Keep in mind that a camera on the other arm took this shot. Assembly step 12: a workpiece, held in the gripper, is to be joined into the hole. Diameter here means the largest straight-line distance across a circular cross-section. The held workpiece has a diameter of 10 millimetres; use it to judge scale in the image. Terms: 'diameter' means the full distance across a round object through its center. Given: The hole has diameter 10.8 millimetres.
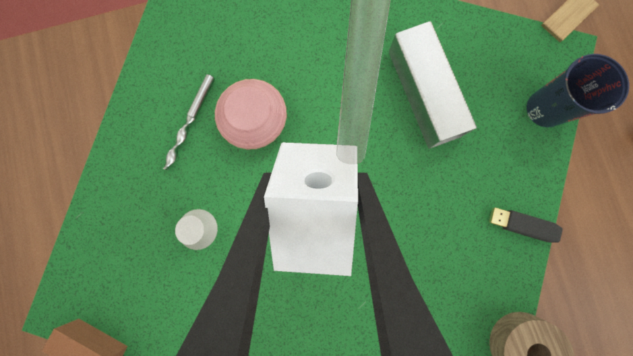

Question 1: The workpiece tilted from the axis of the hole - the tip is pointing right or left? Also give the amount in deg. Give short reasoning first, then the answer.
Tip at [350, 157]
30 mm back along its center line: [361, 72]
If it were straight, that would be at [355, 72]
The difference has a component of 5.4 px right
At about 3.43 px/mm, that's 5.4 / 3.43 = 1.6 mm
Its back end leans asin(1.6 / 30) = 3° that way, so its tip points left
Final answer: left, 3 degrees
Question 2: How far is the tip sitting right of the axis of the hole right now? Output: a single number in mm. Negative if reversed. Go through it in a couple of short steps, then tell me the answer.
Tip at [350, 157], hole at [318, 178]
Gap along the axis ≈ 12.5 mm
Pushed straight in, it lands at [348, 185]
Its miss has a component of 30.2 px right
Scale that way ≈ 2.67 px/mm
Offset = 30.2 / 2.67 = 11.3 mm
Final answer: 11.3
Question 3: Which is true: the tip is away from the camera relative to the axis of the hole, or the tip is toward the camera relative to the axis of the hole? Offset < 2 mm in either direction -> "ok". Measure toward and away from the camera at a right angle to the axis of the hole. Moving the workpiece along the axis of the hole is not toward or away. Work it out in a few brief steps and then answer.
Tip at [350, 157], hole at [318, 178]
Gap along the axis ≈ 12.5 mm
Pushed straight in, it lands at [348, 185]
Its miss has a component of 6.0 px toward the camera
Scale that way ≈ 1.65 px/mm
Offset = 6.0 / 1.65 = 3.6 mm
Final answer: toward
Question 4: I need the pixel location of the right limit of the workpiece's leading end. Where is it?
[363, 157]
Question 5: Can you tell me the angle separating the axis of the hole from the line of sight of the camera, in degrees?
52 degrees
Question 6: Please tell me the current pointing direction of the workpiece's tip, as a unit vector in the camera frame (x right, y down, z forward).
[-0.05, 0.79, 0.61]
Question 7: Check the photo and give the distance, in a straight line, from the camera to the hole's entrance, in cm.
12.8 cm
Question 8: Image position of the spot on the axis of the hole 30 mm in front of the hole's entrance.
[318, 105]
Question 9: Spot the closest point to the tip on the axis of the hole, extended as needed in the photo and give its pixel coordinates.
[318, 150]
